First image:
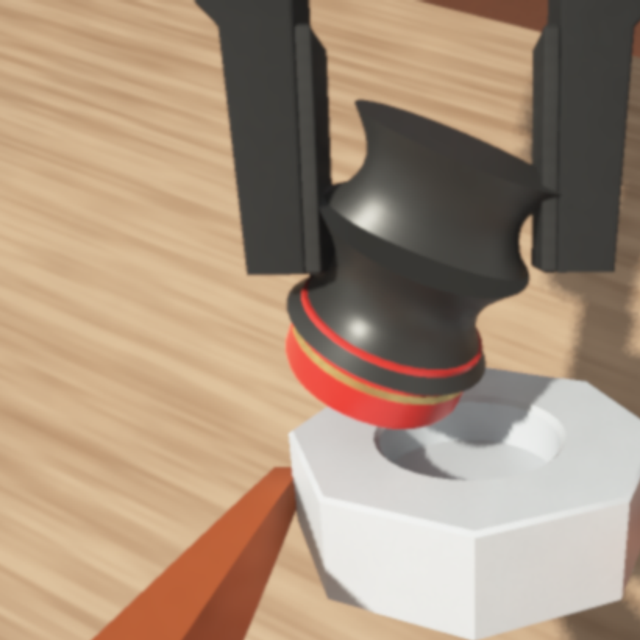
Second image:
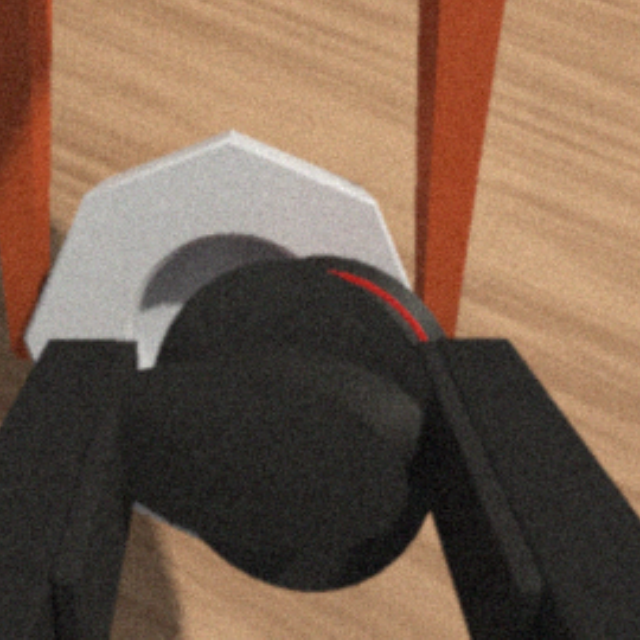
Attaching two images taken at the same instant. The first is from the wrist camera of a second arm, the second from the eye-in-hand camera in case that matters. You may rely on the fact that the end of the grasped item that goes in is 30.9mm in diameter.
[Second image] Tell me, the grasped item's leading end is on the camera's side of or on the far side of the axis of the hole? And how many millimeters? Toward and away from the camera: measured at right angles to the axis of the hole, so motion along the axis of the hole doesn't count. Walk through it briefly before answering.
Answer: The second image: leading end at [347, 377], hole at [231, 339]
The first image: leading end at [372, 372], hole at [469, 433]
Let g be the gap along the axis, d the offset away from the second image's camera, and s the offset to the right in the second image
s ≈ 16.3 mm
In the second image it looks 4.0 mm out along the axis: 0.32 g + 0.93 d - 0.18 s = 4.0
In the first image it looks 10.4 mm out along the axis: 0.9 g + 0.43 d - 0.06 s = 10.4
Solving: g = 10.9 mm, d = 3.7 mm
Answer: far side, 3.7 mm
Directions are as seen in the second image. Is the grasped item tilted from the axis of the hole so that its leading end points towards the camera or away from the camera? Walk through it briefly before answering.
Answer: Leading end at [347, 377]
30 mm back along its center line: [274, 425]
If it were straight, that would be at [384, 488]
The difference has a component of 62.8 px towards the camera
At about 9.43 px/mm, that's 62.8 / 9.43 = 6.7 mm
Its back end leans asin(6.7 / 30) = 13° that way, so its leading end points away from the camera
Answer: away
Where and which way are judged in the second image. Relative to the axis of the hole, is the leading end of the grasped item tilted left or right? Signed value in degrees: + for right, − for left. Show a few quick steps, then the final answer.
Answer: Leading end at [347, 377]
30 mm back along its center line: [274, 425]
If it were straight, that would be at [384, 488]
The difference has a component of 99.1 px left
At about 9.39 px/mm, that's 99.1 / 9.39 = 10.6 mm
Its back end leans asin(10.6 / 30) = 21° that way, so its leading end points right
Answer: 21
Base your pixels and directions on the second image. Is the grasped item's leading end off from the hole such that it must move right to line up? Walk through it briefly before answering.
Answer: Leading end at [347, 377], hole at [231, 339]
Gap along the axis ≈ 10.9 mm
Pushed straight in, it lands at [338, 350]
Its miss has a component of 104.0 px right
Scale that way ≈ 6.38 px/mm
Offset = 104.0 / 6.38 = 16.3 mm
Answer: no
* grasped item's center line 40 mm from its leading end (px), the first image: [459, 158]
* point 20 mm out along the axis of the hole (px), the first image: [469, 324]
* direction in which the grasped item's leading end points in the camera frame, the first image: [-0.38, 0.78, 0.49]
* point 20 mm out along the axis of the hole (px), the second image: [229, 391]
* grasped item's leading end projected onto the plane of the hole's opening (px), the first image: [375, 430]
